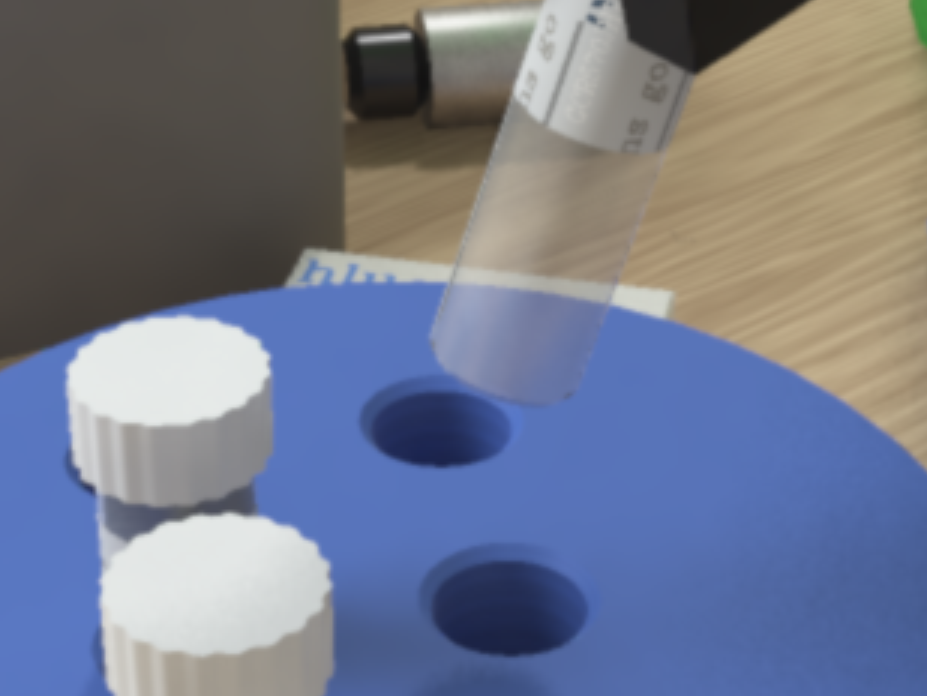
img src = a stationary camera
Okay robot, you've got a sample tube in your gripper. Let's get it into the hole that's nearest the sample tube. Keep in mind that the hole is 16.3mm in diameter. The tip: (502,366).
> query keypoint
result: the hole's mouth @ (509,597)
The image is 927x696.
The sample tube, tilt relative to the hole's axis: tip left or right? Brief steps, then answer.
Tip at (502,366)
30 mm back along its center line: (597,101)
If it were straight, that would be at (504,95)
The difference has a component of 93.4 px right
At about 10.66 px/mm, that's 93.4 / 10.66 = 8.8 mm
Its upper end leans asin(8.8 / 30) = 17° that way, so its tip points left
Answer: Left

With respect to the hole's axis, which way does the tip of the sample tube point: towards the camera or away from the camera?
Towards

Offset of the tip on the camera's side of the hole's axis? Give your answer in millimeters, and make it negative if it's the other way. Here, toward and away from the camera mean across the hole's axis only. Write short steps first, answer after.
Tip at (502,366), hole at (509,597)
Gap along the axis ≈ 27.6 mm
Pushed straight in, it lands at (500,591)
Its miss has a component of 6.5 px away from the camera
Scale that way ≈ 5.98 px/mm
Offset = 6.5 / 5.98 = 1.1 mm
Answer: -1.1

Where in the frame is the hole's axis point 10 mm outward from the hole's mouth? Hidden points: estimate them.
(510,518)

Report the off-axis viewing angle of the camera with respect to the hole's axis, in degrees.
52 degrees

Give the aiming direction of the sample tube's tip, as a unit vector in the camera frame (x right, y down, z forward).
[-0.29, 0.87, 0.40]
